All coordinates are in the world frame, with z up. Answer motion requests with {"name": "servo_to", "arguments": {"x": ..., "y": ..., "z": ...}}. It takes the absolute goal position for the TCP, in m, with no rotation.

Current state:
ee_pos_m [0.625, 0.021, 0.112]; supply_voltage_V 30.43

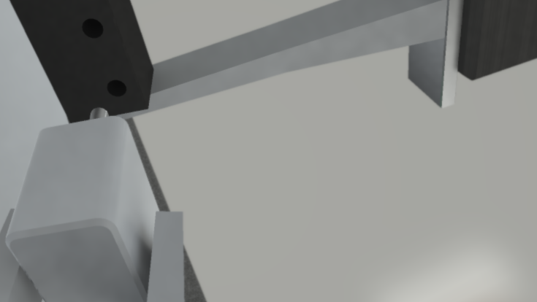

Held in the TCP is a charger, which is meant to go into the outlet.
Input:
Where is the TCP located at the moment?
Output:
[0.625, 0.021, 0.112]
